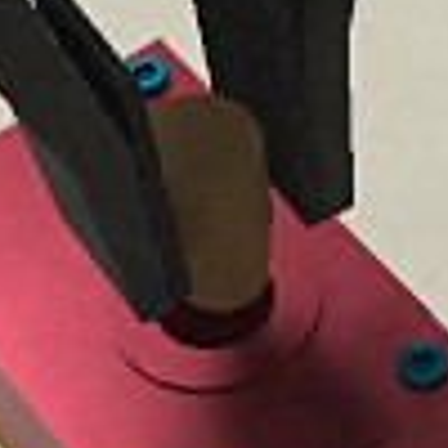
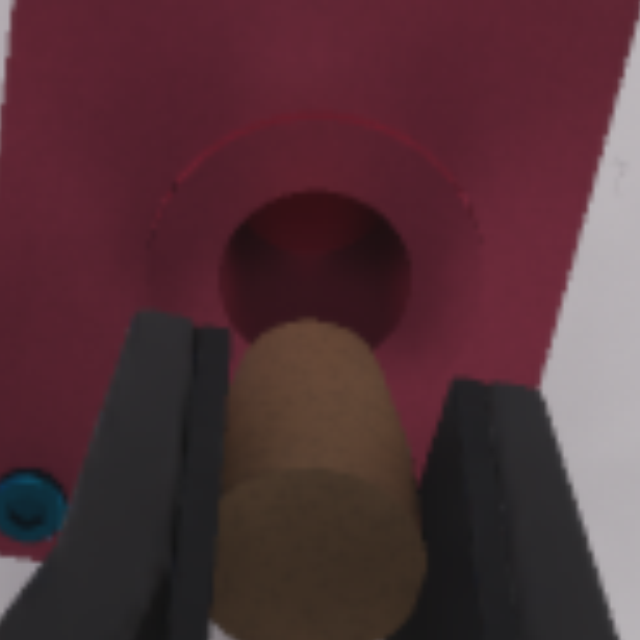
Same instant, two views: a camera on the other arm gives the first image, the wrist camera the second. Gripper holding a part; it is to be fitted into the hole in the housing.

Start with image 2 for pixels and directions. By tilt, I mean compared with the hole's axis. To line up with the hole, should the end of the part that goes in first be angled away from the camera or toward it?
away

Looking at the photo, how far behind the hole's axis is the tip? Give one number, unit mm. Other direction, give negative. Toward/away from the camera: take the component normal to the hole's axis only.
4.0

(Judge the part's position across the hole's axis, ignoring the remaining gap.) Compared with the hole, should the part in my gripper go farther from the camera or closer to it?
It should go closer to the camera.
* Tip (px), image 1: (222, 272)
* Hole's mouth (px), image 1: (214, 300)
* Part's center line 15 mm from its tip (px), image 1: (204, 190)
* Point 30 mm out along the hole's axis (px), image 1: (166, 125)
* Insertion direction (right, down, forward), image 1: [0.10, 0.56, 0.82]
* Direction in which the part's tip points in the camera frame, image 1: [0.06, 0.52, 0.85]
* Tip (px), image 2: (308, 385)
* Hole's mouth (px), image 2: (315, 281)
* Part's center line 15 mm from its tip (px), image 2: (307, 504)
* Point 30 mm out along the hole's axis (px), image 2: (321, 483)
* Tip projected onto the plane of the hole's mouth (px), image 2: (307, 332)
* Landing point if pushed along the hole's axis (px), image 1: (235, 321)
